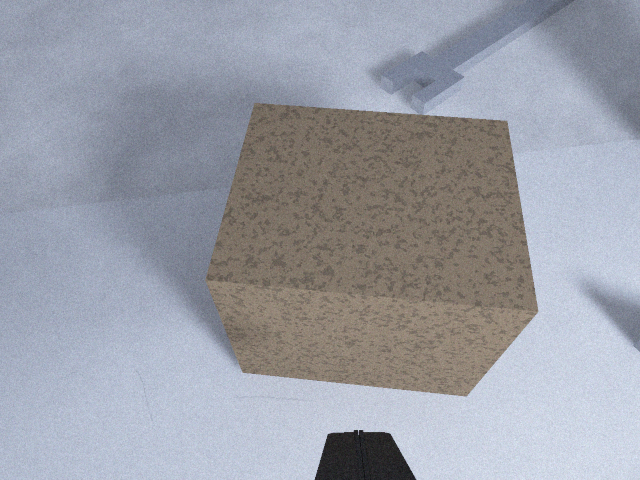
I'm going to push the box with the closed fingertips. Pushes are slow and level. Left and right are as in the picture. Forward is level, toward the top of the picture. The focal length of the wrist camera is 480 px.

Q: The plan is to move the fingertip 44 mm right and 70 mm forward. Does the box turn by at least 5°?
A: Yes

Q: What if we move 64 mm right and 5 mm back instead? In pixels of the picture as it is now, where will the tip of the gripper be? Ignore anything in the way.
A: [610, 463]

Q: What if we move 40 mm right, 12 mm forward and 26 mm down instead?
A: [477, 419]

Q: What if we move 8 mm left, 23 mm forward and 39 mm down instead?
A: [325, 398]

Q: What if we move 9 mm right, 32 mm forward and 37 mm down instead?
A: [371, 372]

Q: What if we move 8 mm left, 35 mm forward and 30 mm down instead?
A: [324, 355]

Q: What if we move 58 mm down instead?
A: [348, 477]

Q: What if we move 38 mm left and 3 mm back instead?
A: [212, 453]

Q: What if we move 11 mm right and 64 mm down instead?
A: [375, 479]
